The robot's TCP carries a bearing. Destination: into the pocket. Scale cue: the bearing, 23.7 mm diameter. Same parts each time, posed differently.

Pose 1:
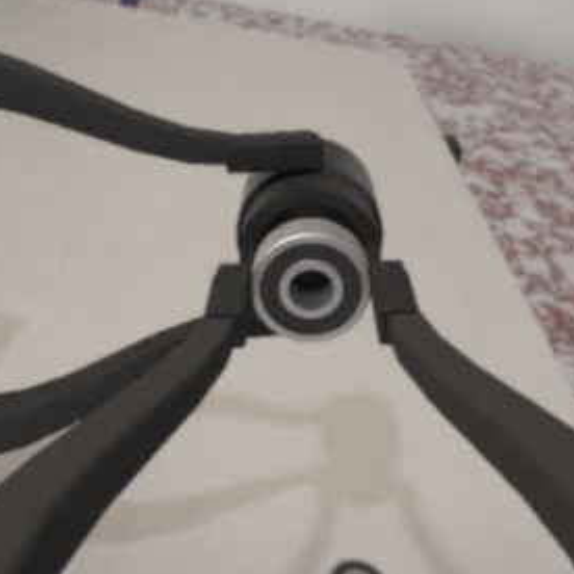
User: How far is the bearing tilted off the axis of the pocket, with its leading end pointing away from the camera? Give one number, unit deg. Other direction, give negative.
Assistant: 0
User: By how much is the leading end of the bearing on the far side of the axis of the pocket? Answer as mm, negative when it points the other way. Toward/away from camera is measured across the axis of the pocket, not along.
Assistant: 0.0
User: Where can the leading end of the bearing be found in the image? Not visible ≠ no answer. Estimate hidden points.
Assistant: (310, 271)
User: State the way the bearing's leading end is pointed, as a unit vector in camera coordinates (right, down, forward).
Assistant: [-0.02, -0.37, 0.93]
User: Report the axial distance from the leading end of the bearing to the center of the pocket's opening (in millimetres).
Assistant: 8.0 mm

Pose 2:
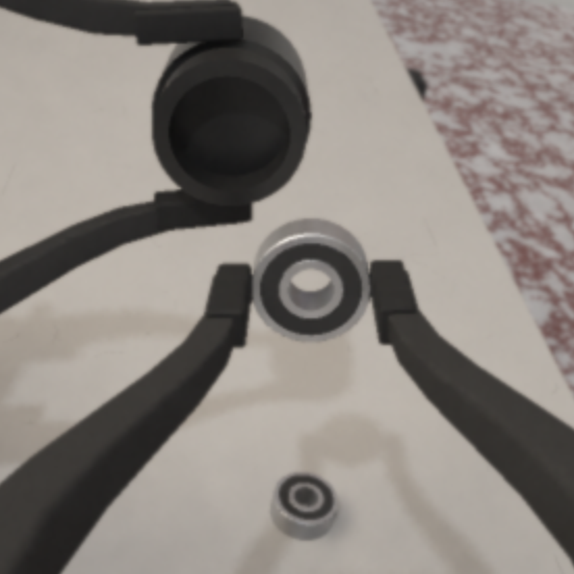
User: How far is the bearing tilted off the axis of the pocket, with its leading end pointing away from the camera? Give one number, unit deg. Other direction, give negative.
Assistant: 4
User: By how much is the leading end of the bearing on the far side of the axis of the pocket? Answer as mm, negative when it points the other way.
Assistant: 27.1
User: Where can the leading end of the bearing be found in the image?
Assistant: (310, 271)
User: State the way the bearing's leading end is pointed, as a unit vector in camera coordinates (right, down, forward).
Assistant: [-0.02, -0.37, 0.93]
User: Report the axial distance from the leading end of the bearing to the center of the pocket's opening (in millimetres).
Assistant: 7.4 mm

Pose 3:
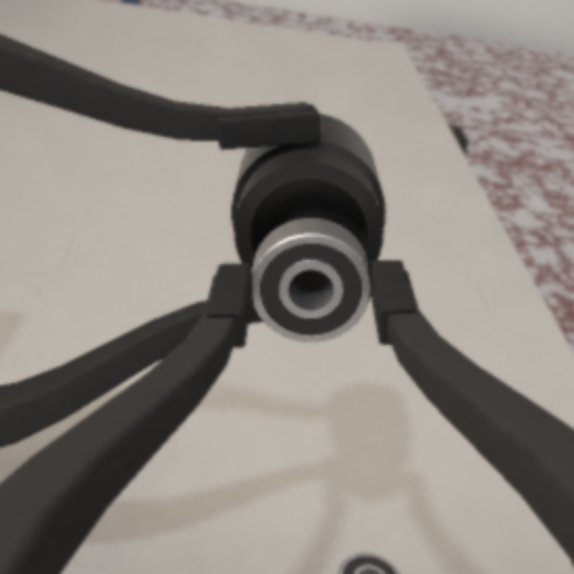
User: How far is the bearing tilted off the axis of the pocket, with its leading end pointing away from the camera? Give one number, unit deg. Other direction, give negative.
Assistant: 0
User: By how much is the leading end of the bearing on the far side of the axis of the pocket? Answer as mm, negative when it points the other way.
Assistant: 7.7
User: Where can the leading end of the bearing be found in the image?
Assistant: (310, 271)
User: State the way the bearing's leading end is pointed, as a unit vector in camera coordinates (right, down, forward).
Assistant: [-0.02, -0.37, 0.93]
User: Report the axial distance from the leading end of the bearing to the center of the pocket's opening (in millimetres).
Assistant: 1.3 mm

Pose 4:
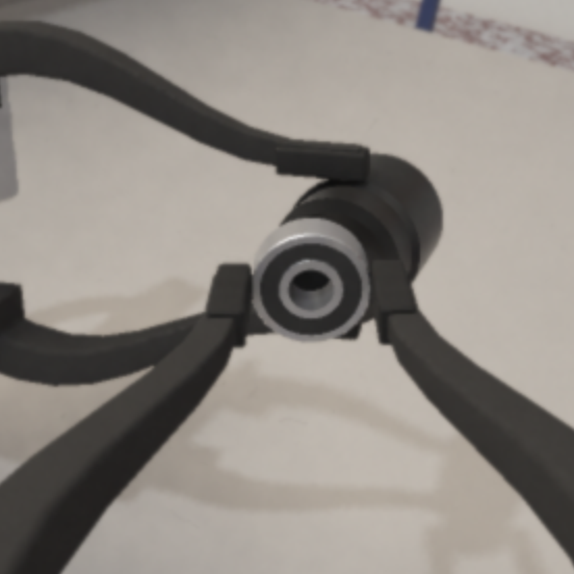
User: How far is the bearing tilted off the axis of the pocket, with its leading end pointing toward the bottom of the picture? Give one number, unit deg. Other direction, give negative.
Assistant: -2
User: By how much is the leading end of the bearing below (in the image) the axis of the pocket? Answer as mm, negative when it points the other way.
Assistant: -4.0
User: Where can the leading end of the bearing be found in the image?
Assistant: (310, 271)
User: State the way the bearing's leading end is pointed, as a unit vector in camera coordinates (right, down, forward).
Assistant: [-0.02, -0.37, 0.93]
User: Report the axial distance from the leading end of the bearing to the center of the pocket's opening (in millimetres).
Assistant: 15.1 mm

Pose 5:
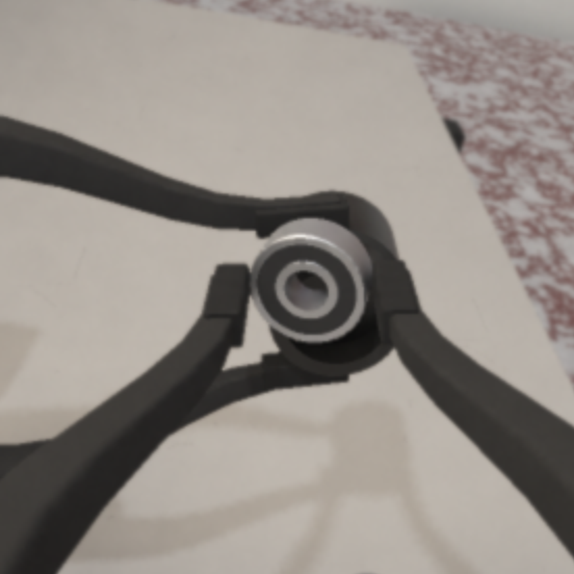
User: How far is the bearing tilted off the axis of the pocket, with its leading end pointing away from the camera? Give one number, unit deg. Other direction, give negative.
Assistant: 0
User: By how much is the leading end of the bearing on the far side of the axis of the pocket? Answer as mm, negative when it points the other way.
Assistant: -16.0
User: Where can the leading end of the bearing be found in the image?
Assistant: (316, 271)
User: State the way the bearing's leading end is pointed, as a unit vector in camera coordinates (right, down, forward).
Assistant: [0.22, -0.40, 0.89]
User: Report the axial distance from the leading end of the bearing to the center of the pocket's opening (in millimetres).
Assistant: 8.0 mm

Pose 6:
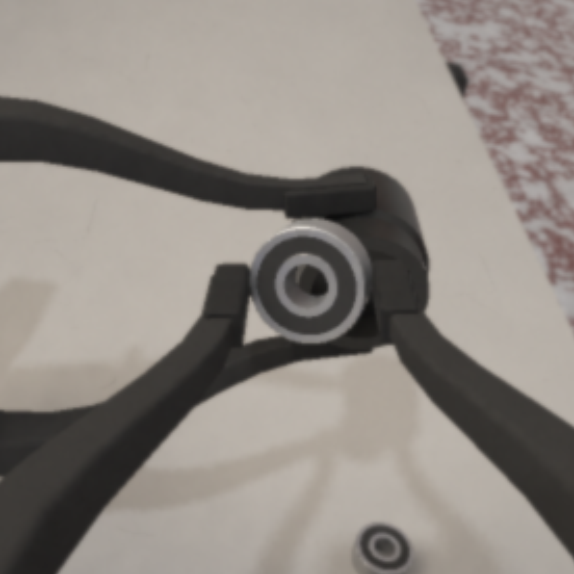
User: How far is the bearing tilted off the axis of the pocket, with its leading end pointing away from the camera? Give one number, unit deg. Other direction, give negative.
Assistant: 17
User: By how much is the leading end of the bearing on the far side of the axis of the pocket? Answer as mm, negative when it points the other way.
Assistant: -14.9
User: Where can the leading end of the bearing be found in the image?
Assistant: (315, 275)
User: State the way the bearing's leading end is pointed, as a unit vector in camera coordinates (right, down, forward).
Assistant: [0.22, -0.20, 0.96]
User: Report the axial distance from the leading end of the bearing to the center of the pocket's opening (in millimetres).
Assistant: 14.1 mm
